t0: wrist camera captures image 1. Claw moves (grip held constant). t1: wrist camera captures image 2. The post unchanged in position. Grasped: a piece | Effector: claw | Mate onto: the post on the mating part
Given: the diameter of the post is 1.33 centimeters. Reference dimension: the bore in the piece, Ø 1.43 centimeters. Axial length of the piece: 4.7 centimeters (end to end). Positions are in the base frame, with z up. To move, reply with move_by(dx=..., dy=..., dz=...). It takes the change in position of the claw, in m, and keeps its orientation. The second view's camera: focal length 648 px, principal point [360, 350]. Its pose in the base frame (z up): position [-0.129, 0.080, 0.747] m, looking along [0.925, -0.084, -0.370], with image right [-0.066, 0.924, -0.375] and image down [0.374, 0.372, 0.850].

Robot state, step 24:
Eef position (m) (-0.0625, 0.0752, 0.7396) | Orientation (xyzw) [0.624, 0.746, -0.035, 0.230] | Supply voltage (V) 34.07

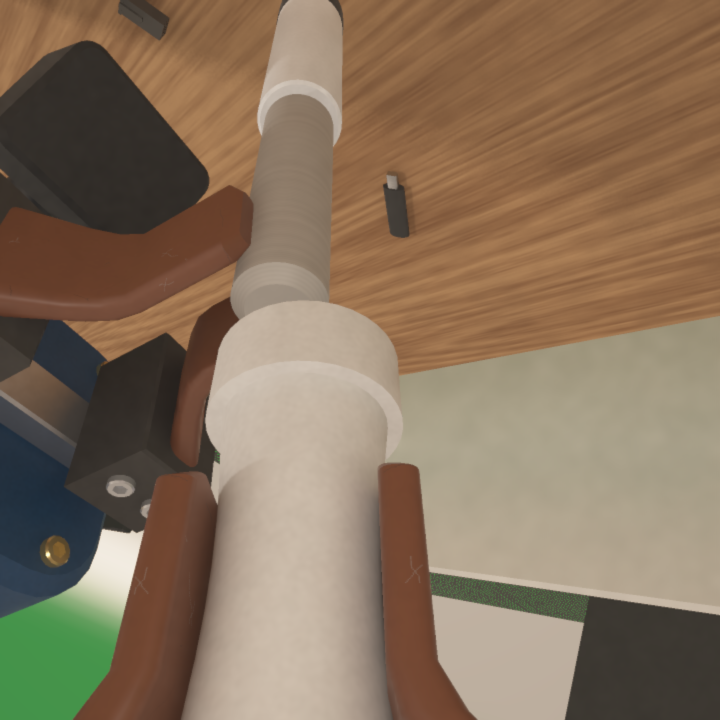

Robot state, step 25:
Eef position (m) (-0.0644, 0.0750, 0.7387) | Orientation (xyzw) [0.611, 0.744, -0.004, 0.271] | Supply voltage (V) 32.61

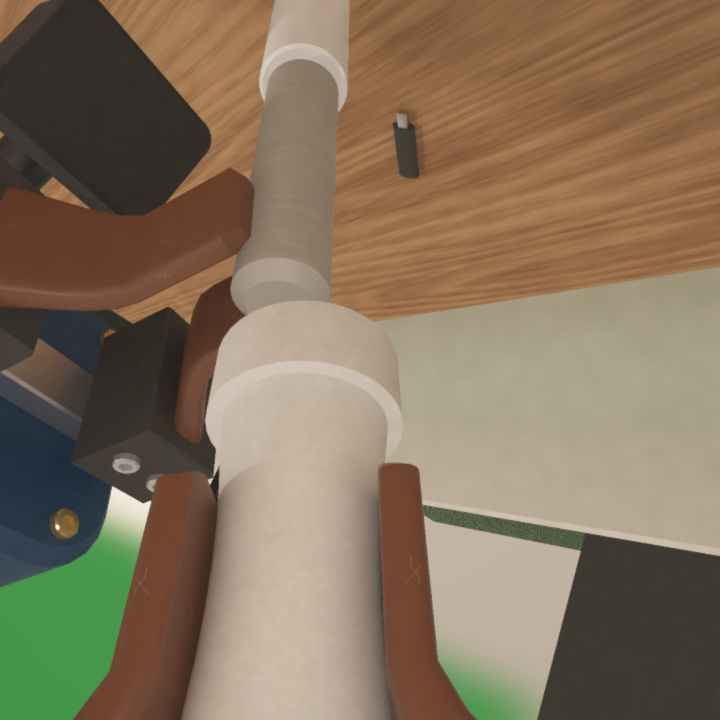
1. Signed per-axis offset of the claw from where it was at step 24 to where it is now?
(-0.0019, -0.0002, -0.0009)
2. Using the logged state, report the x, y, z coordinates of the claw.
(-0.0644, 0.0750, 0.7387)
